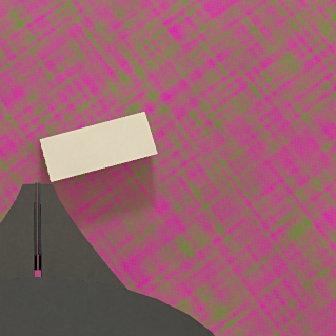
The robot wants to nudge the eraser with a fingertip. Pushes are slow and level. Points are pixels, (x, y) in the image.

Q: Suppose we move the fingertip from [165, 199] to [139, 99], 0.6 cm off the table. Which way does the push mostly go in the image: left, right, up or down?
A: up

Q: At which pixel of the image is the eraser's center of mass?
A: [96, 146]

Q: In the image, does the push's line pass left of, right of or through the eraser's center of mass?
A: Right of it

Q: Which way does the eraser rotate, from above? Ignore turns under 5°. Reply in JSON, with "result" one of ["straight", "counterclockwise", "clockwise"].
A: {"result": "counterclockwise"}
